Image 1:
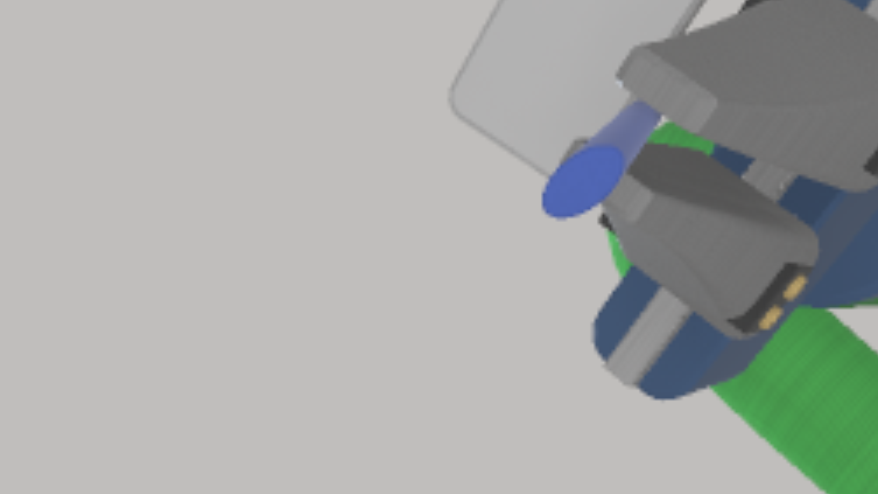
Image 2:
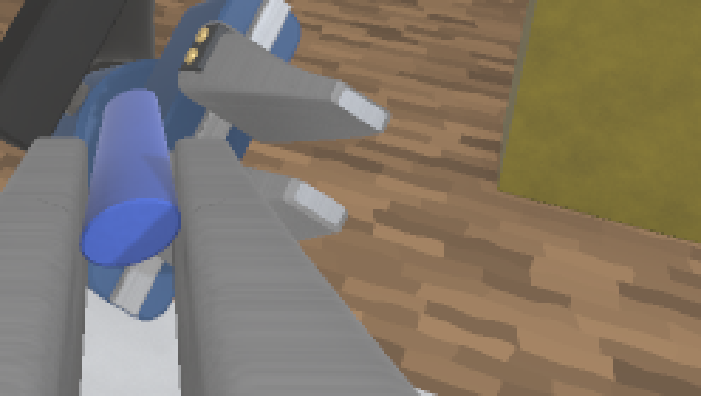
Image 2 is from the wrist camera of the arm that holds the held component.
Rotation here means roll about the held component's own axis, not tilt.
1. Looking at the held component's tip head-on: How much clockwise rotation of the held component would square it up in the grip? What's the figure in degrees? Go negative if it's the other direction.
-20

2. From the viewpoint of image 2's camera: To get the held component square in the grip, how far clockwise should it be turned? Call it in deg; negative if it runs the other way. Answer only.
20

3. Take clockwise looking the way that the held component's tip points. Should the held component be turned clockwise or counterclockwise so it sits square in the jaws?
clockwise
